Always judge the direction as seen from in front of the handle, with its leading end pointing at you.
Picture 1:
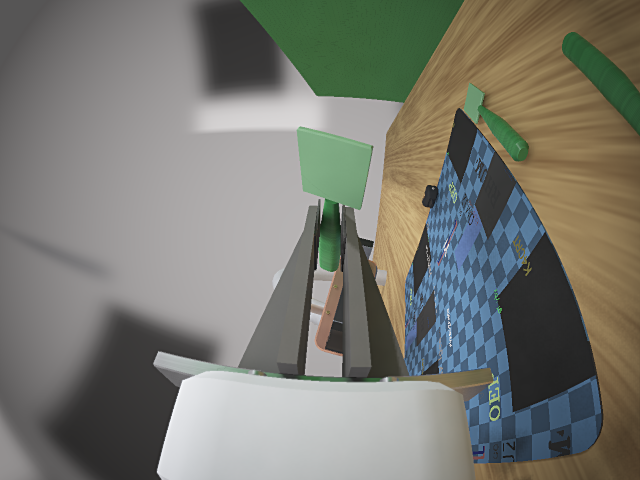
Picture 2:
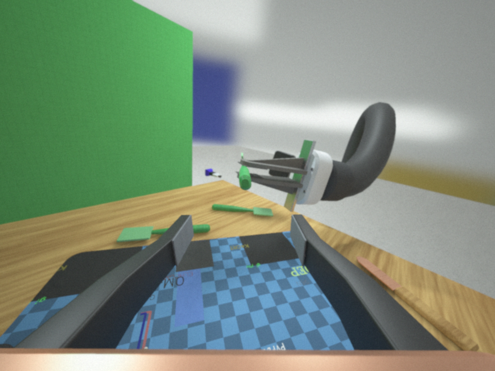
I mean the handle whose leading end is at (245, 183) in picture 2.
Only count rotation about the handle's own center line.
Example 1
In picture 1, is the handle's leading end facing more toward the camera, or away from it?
Away
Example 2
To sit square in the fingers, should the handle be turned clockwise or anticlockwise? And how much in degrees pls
20.1° clockwise
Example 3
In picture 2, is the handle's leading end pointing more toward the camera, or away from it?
Toward
